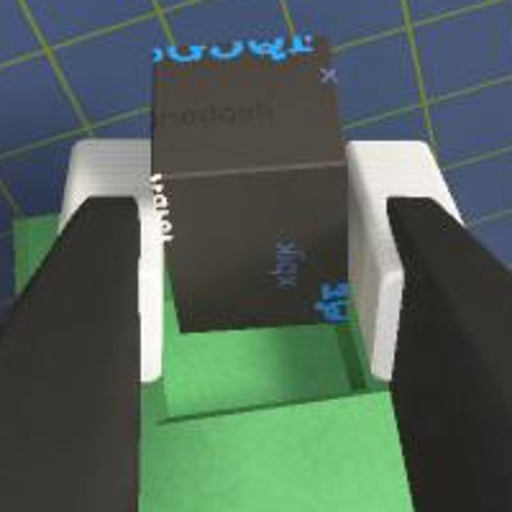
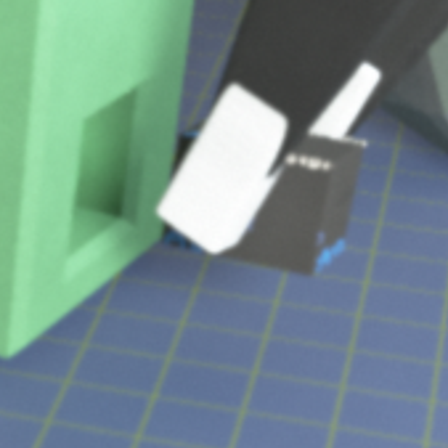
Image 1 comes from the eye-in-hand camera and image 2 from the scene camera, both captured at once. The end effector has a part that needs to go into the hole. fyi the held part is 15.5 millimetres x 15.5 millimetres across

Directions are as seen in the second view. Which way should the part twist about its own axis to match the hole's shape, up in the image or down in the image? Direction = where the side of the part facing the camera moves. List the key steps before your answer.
Across its leading end, its midline runs from x=177, y=230 to x=196, y=122
Matched to the hole, that would run from x=180, y=228 to x=194, y=124
So it's rolled about 7° up in the image
So: Down
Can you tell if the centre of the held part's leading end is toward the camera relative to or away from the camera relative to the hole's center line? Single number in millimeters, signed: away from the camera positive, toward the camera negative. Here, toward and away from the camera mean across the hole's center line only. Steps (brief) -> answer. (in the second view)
The second view: leading end at x=187, y=177, hole at x=110, y=177
The first view: leading end at x=259, y=263, hole at x=252, y=312
Let g be the gap along the axis, d the offset away from the second view's camera, and s the offset downward in the second view
s ≈ -2.6 mm
In the second view it looks 10.4 mm out along the axis: 0.93 g + 0.36 d = 10.4
In the first view it looks 0.6 mm across the axis (right is positive): -0.98 d + 0.21 s = 0.6
Solving: g = 11.6 mm, d = -1.2 mm
So: -1.2
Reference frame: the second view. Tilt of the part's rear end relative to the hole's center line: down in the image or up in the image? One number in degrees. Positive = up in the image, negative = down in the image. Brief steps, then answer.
Leading end at x=187, y=177
20 mm back along its center line: x=326, y=206
If it were straight, that would be at x=322, y=210
The difference has a component of 5.0 px up in the image
At about 7.57 px/mm, that's 5.0 / 7.57 = 0.7 mm
Its rear end leans asin(0.7 / 20) = 2° that way, so its leading end points down in the image
So: 2
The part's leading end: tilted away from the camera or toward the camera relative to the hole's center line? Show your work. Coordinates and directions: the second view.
If it were straight, the part would be seen about 71° from end-on
It's seen about 74° from end-on
Its rear end leans 74 - 71 = 3° away from the camera, so its leading end points toward the camera
So: Toward
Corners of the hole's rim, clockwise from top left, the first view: x=144, y=251, x=326, y=227, x=369, y=378, x=168, y=407
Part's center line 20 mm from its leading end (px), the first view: x=246, y=116
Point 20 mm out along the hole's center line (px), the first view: x=253, y=183
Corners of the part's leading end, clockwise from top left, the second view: x=178, y=132, x=214, y=113, x=195, y=219, x=159, y=242
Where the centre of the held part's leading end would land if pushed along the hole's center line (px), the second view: x=111, y=159
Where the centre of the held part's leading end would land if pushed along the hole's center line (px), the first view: x=258, y=334
